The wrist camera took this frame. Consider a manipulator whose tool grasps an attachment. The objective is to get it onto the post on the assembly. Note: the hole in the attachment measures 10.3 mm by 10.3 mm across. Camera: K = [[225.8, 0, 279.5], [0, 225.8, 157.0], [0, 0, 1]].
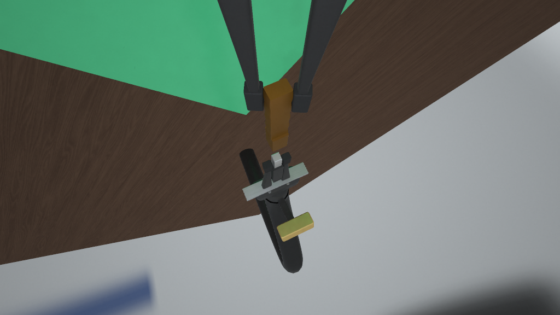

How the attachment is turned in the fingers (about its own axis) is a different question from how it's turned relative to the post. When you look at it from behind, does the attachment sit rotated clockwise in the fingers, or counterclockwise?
counterclockwise
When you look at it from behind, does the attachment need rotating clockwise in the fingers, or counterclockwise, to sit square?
clockwise
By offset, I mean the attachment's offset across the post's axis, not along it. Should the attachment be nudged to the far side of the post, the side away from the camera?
Yes
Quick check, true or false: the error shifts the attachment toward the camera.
True
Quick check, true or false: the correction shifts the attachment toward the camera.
False
